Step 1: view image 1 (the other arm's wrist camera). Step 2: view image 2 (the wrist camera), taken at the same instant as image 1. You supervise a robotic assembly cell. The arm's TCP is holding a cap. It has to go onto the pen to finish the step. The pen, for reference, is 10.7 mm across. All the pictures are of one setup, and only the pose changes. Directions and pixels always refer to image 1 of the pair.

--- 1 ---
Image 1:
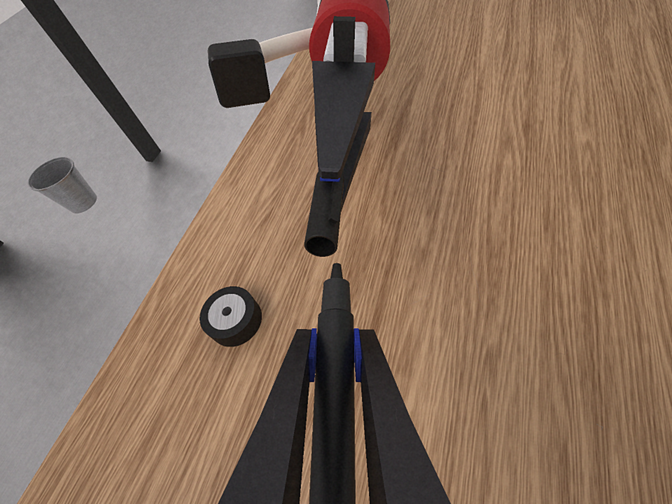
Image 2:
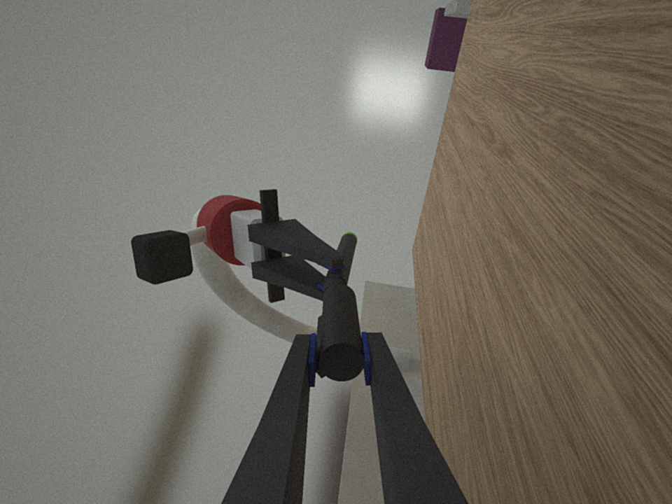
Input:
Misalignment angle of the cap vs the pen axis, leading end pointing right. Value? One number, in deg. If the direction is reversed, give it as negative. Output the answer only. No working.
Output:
-3.7

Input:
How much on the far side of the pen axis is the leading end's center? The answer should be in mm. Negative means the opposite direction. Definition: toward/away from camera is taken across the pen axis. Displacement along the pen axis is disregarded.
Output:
6

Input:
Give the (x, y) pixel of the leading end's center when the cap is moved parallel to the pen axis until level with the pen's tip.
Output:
x=319, y=272

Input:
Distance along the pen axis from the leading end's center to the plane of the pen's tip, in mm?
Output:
12 mm

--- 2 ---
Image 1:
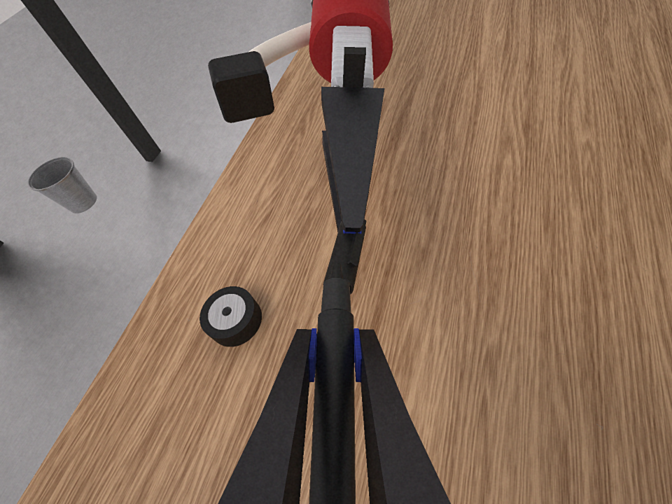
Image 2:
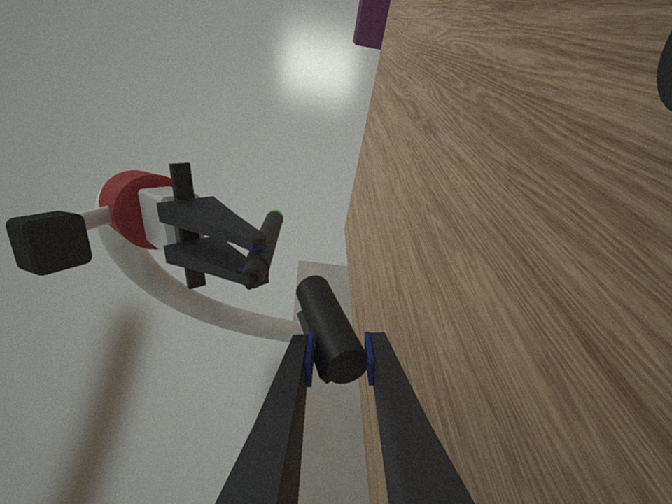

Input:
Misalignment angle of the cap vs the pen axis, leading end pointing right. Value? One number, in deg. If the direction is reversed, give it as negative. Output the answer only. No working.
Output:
-9.7

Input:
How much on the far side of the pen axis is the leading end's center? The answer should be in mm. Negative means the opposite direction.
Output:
26

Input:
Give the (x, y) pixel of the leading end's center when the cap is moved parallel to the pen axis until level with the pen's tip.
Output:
x=338, y=296

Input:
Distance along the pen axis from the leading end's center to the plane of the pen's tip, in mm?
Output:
4 mm

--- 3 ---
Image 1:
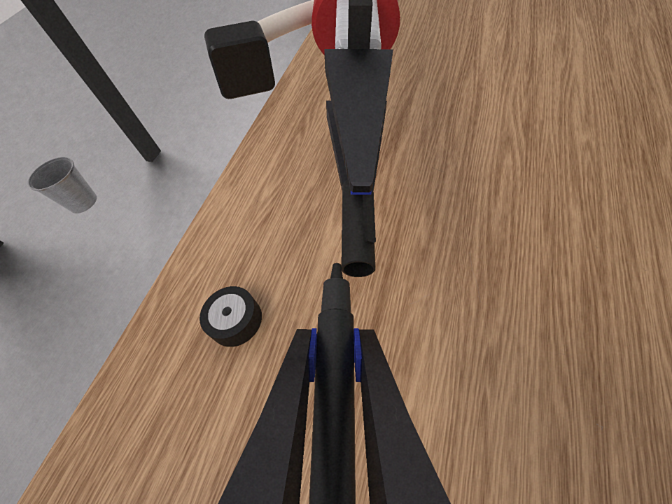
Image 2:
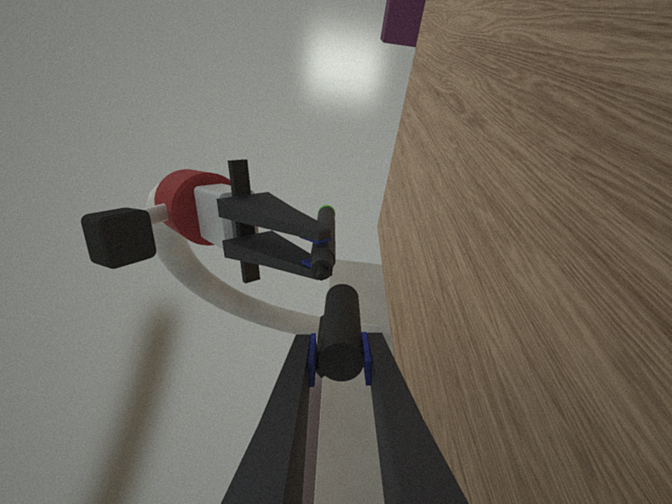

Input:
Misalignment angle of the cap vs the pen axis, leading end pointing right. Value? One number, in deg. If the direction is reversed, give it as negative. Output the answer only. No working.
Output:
-0.1

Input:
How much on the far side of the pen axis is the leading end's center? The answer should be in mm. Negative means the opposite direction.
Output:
9

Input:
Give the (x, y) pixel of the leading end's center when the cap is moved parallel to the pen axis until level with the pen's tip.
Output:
x=358, y=276

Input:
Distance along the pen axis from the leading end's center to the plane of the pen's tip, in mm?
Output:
3 mm

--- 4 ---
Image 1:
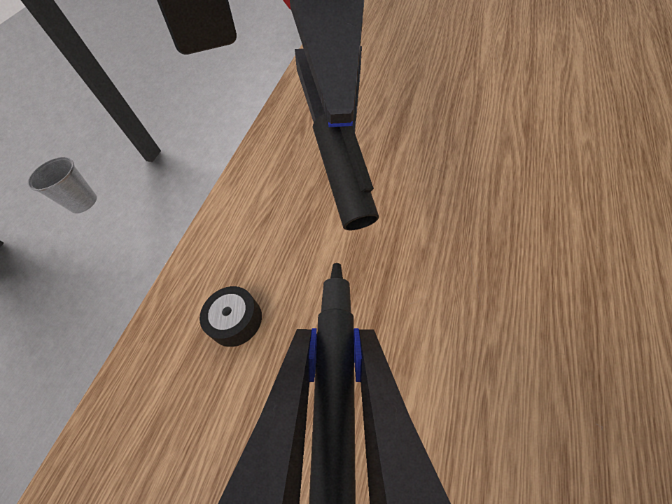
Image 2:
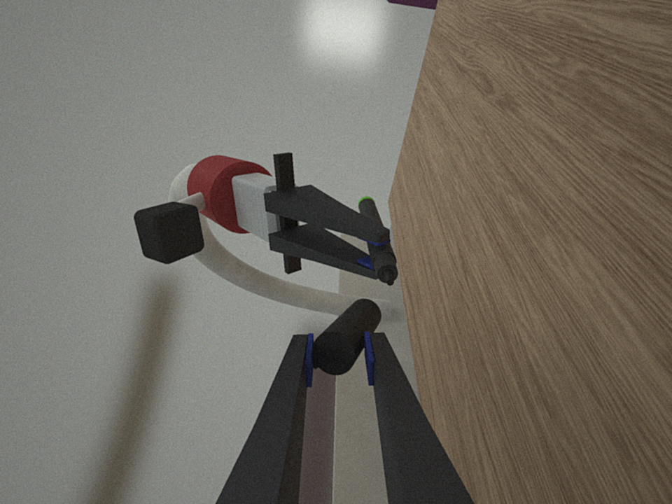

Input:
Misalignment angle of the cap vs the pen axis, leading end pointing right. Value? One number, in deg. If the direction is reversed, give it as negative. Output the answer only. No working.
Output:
16.2

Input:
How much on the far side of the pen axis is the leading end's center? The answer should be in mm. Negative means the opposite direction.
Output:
-12

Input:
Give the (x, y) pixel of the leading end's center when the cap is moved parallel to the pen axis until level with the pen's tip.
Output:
x=362, y=247

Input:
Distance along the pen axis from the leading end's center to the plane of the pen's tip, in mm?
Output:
11 mm

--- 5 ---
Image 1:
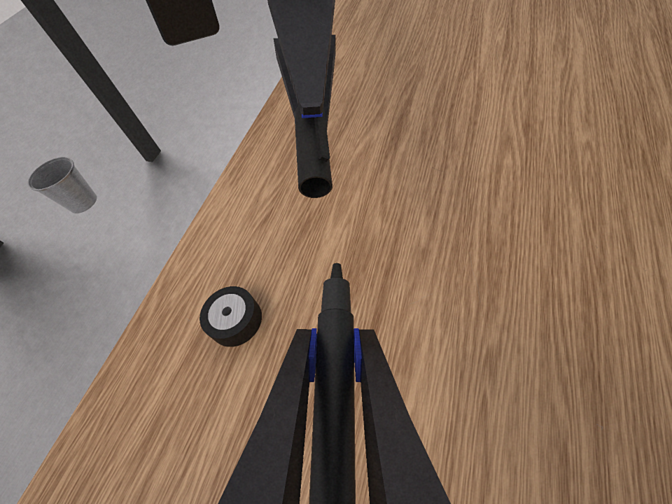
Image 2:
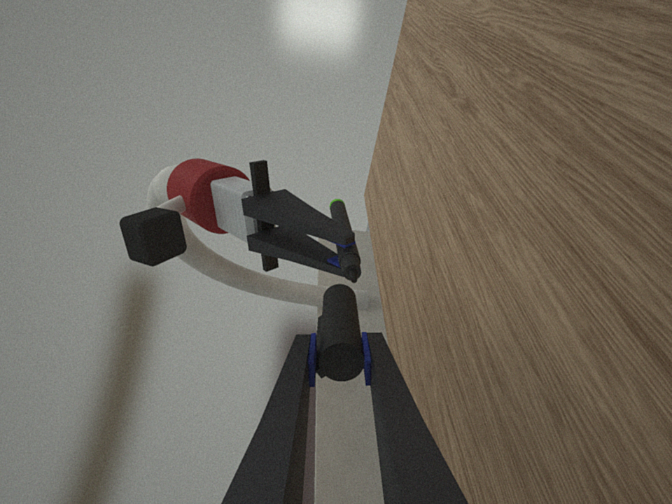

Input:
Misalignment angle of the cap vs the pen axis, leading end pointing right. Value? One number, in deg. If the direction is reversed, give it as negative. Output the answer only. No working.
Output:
6.6

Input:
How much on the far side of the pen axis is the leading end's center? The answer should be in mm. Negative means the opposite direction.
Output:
-9

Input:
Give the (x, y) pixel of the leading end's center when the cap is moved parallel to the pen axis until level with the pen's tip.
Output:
x=311, y=250

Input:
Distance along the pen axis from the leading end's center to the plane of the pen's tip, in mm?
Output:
31 mm
